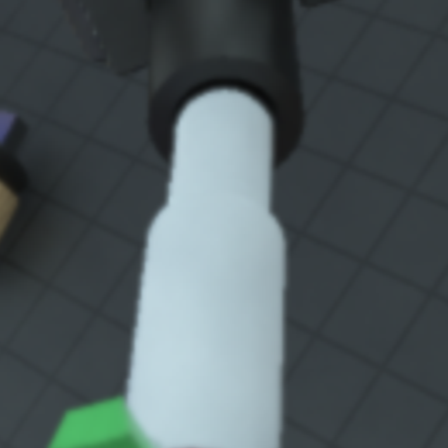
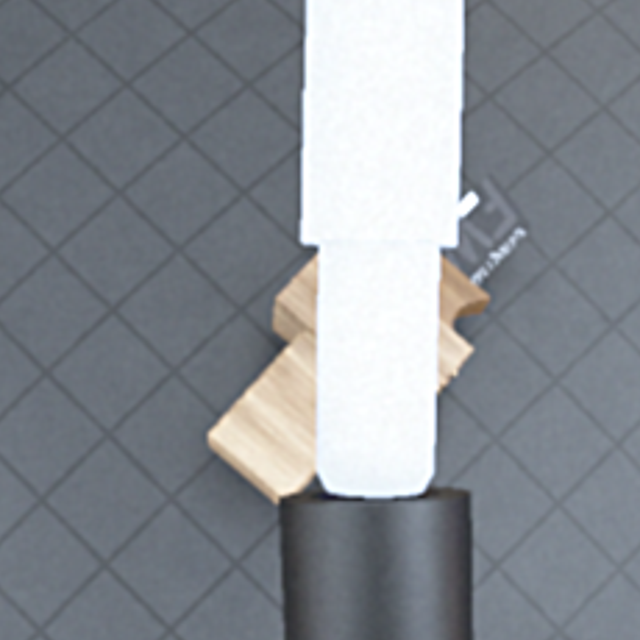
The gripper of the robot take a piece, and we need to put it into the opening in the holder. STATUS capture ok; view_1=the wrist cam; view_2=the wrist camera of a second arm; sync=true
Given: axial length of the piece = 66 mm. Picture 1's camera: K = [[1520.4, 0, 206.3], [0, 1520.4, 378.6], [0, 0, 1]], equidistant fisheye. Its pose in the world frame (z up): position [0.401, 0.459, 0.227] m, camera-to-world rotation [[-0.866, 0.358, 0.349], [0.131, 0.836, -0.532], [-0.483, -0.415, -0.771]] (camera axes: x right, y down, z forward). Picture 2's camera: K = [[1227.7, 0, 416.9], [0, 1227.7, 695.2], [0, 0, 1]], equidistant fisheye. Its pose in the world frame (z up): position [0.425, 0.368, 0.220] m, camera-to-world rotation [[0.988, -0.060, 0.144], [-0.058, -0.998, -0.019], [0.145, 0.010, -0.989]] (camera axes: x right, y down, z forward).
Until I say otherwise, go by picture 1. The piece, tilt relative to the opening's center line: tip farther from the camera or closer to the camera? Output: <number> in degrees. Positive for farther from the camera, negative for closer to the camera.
2
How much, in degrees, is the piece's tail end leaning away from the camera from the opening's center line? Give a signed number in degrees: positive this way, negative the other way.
-2
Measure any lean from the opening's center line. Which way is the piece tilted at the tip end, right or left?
Right
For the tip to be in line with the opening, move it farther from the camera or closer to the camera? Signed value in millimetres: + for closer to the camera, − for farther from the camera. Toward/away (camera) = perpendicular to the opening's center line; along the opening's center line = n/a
0
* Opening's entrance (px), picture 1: [226, 121]
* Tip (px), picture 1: [225, 123]
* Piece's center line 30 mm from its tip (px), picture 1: [205, 385]
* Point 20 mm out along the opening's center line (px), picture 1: [231, 290]
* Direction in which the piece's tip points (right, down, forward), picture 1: [0.05, -0.68, 0.73]
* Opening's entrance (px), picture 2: [374, 494]
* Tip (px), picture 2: [374, 488]
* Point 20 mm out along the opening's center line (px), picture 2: [367, 183]
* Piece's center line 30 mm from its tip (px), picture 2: [384, 21]
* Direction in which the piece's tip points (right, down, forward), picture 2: [-0.02, 0.95, 0.31]
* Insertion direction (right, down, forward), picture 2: [0.02, 0.97, 0.26]
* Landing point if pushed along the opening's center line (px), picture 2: [374, 494]
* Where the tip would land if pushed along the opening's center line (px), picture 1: [225, 120]
